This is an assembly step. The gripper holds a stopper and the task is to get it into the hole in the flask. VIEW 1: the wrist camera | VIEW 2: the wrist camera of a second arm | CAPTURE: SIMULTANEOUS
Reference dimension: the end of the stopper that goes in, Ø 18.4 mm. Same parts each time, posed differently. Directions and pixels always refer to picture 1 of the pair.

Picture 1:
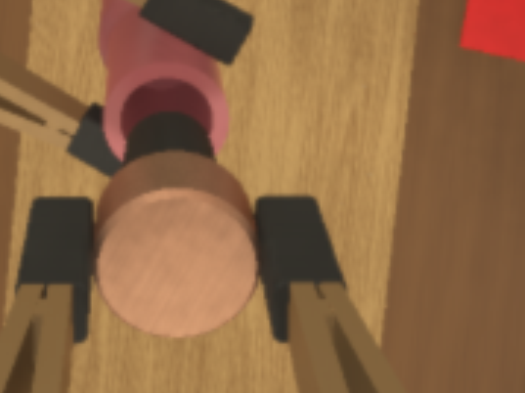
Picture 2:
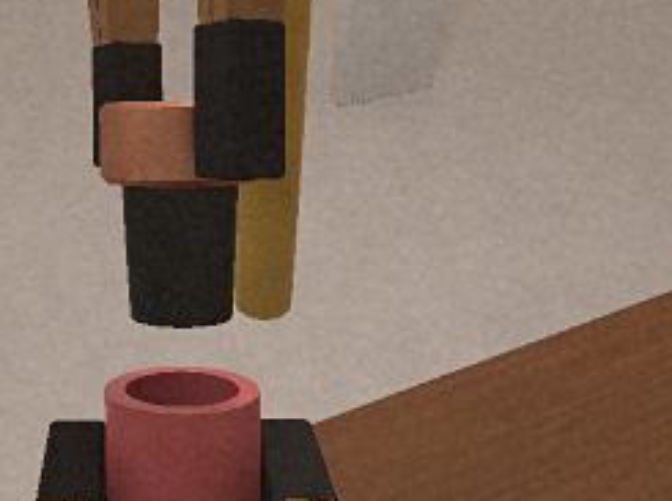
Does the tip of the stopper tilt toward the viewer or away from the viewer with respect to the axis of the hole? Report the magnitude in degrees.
0.0 degrees

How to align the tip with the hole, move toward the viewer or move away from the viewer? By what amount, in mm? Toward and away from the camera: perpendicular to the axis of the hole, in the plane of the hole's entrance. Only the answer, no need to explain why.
0.0 mm

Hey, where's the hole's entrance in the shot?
(166, 120)

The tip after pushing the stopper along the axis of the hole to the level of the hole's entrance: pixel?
(166, 120)

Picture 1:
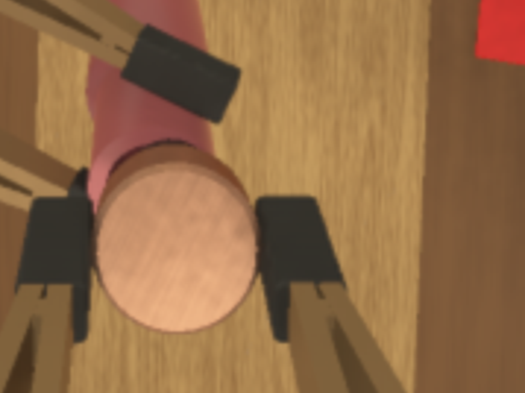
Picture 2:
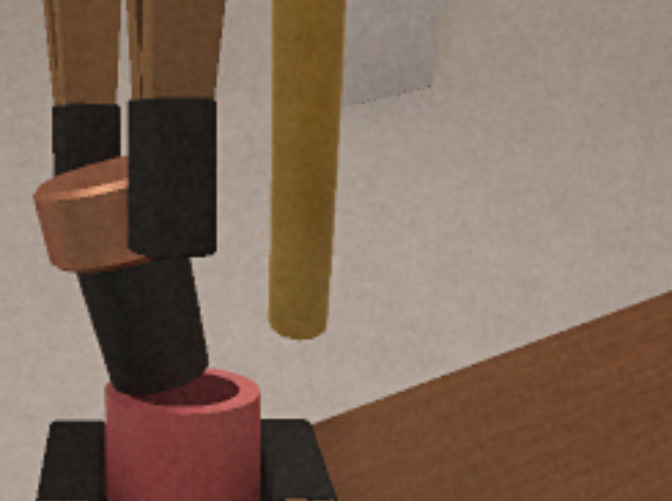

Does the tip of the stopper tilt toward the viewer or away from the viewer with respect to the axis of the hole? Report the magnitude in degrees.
Away, 14.4 degrees

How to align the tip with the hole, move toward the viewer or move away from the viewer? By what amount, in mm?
Away, 2.3 mm

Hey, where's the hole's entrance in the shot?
(154, 188)

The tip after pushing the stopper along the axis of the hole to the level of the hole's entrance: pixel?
(170, 176)

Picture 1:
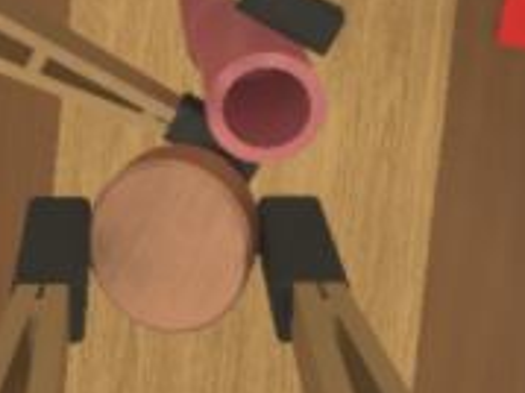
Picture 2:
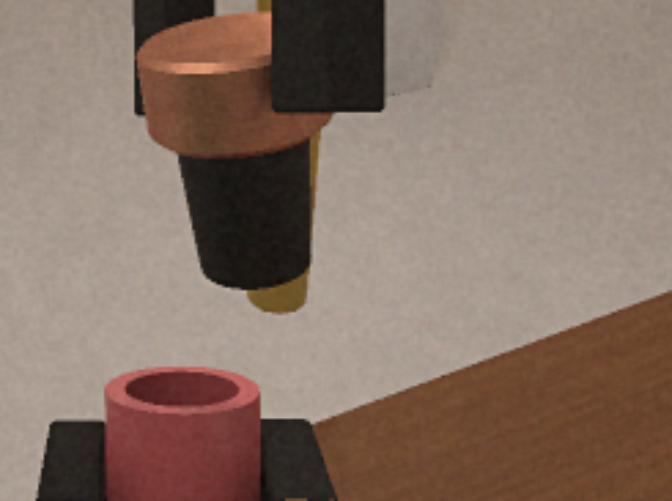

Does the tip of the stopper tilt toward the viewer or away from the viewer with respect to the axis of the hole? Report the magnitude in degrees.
Away, 19.1 degrees

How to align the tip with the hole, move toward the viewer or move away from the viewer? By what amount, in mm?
Toward, 1.4 mm

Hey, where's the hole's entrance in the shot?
(266, 108)

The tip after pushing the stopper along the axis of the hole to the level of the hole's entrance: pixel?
(196, 128)

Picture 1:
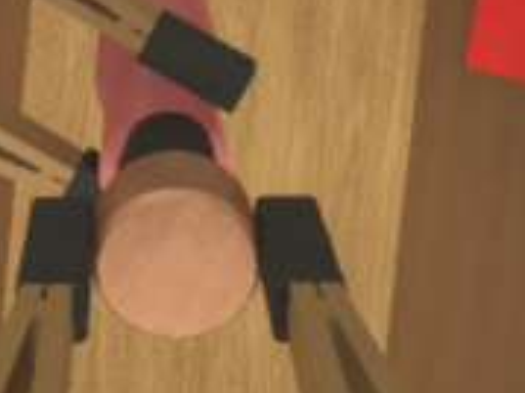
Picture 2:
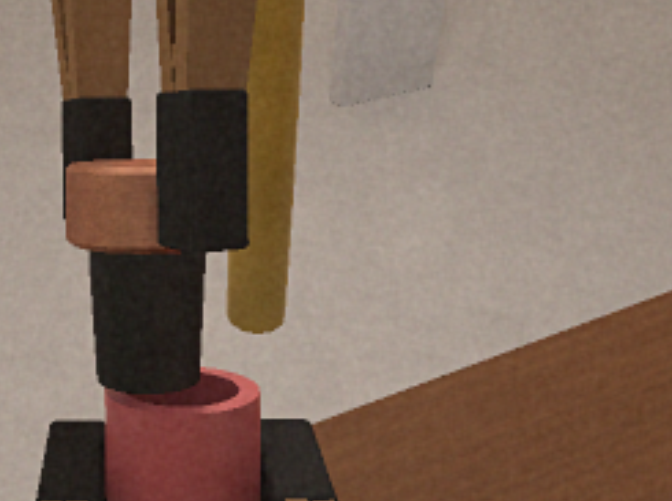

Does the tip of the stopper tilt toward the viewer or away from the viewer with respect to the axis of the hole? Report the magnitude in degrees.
0.0 degrees

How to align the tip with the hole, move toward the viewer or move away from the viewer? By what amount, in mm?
Away, 5.8 mm

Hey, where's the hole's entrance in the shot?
(165, 172)

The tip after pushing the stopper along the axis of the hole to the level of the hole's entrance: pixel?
(168, 145)
